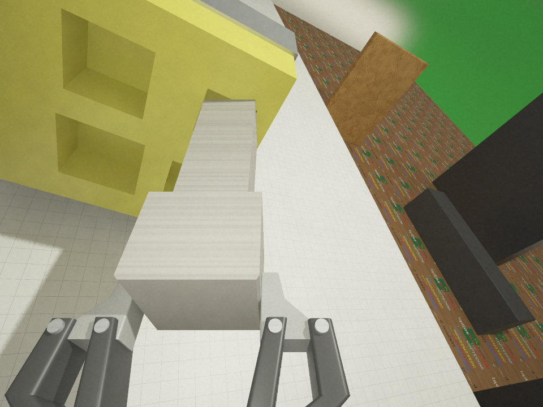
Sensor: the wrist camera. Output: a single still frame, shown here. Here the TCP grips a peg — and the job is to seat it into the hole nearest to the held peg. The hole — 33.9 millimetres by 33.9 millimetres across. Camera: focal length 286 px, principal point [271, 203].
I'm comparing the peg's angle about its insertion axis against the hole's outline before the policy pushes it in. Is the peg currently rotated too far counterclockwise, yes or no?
Yes.
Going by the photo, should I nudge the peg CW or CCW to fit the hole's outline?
Nudge it 27° CW.
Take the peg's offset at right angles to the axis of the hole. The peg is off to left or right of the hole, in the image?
Right
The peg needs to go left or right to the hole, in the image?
Left
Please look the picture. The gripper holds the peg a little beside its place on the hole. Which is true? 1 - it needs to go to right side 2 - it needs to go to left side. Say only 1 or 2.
2
